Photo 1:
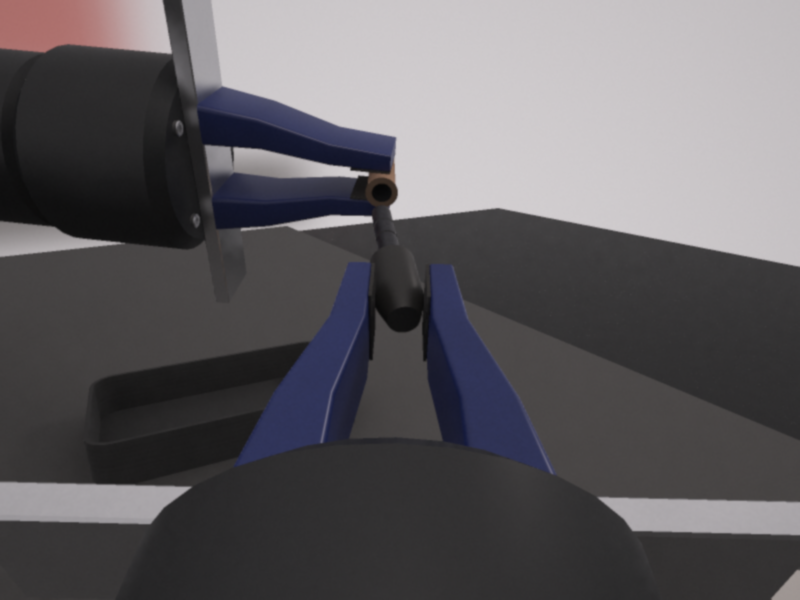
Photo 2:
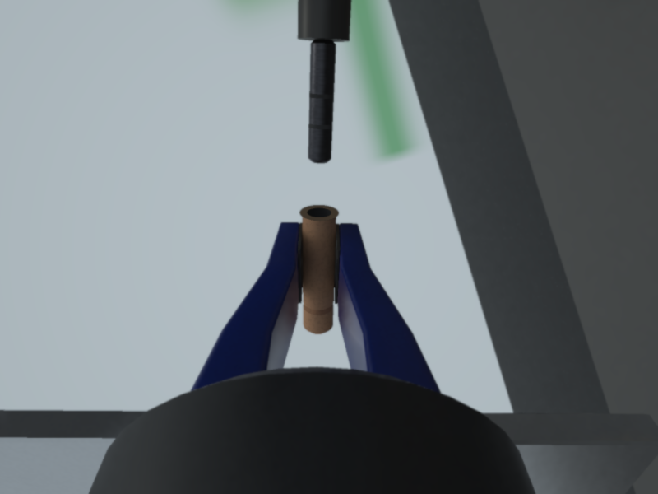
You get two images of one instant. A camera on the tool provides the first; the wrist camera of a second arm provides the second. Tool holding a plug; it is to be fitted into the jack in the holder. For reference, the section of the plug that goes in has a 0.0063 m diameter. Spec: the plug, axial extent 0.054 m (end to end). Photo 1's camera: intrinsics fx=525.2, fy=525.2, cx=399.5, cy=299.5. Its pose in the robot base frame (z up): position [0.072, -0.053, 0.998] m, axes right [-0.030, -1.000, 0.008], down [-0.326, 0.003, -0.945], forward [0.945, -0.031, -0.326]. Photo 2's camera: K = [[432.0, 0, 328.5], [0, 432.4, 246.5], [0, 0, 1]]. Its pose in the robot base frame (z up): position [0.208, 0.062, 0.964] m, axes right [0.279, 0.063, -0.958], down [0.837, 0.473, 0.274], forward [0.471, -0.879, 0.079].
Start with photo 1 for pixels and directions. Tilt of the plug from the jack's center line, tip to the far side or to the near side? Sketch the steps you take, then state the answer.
If it were straight, the plug would be seen about 27° from end-on
It's seen about 29° from end-on
Its tail end leans 29 - 27 = 2° to the far side, so its tip points to the near side
Answer: near side
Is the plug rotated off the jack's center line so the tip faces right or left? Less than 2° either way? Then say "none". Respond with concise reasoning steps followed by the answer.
Tip at (380, 212)
50 mm back along its center line: (401, 308)
If it were straight, that would be at (380, 305)
The difference has a component of 21.2 px right
At about 4.02 px/mm, that's 21.2 / 4.02 = 5.3 mm
Its tail end leans asin(5.3 / 50) = 6° that way, so its tip points left
Answer: left
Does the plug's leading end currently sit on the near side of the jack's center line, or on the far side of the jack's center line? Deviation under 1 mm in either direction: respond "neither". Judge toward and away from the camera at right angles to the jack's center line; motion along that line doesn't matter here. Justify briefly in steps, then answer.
Photo 1: tip at (380, 212), jack at (381, 192)
Photo 2: tip at (319, 161), jack at (319, 212)
Let g be the gap along the axis, d the offset away from photo 1's camera, and s the offset to the right in photo 1
s ≈ -0.3 mm
In photo 1 it looks 6.3 mm out along the axis: 0.42 g + 0.91 d = 6.3
In photo 2 it looks 13.8 mm out along the axis: 0.92 g + 0.02 d + 0.4 s = 13.8
Solving: g = 15.1 mm, d = -0.1 mm
Answer: neither
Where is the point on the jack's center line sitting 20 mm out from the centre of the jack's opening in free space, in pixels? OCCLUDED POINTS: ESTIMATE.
(381, 219)
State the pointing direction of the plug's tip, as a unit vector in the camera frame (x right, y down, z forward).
[-0.13, -0.61, 0.78]
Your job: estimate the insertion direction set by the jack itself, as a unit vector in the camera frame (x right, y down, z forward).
[-0.03, -0.59, 0.80]
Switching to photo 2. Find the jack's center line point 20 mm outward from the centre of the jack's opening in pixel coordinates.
(319, 143)
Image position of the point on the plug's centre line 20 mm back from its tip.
(322, 83)
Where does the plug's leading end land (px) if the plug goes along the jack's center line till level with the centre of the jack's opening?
(319, 212)
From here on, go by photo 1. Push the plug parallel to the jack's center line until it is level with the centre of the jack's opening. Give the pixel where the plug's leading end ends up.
(381, 192)
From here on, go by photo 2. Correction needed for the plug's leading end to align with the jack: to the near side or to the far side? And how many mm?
0.3 mm to the far side
